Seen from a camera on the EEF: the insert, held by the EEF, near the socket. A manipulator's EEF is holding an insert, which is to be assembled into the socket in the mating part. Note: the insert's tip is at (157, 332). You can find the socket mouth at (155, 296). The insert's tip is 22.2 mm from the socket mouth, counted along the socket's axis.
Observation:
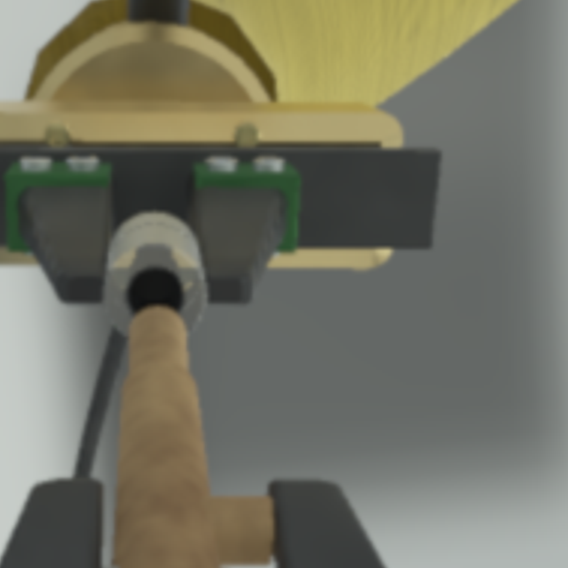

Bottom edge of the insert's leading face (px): (156, 357)
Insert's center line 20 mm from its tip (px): (160, 433)
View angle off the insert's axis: 27°
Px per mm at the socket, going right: 8.3
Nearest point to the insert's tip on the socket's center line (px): (156, 344)
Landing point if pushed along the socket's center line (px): (155, 286)
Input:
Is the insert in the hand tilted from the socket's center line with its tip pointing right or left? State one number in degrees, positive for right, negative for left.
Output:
-1
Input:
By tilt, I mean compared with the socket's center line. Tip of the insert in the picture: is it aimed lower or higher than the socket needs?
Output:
higher
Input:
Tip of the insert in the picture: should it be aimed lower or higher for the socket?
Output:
lower
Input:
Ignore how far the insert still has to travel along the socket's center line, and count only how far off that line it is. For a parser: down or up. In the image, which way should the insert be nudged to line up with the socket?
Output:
down
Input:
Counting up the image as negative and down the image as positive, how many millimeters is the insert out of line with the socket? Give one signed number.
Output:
-1 mm
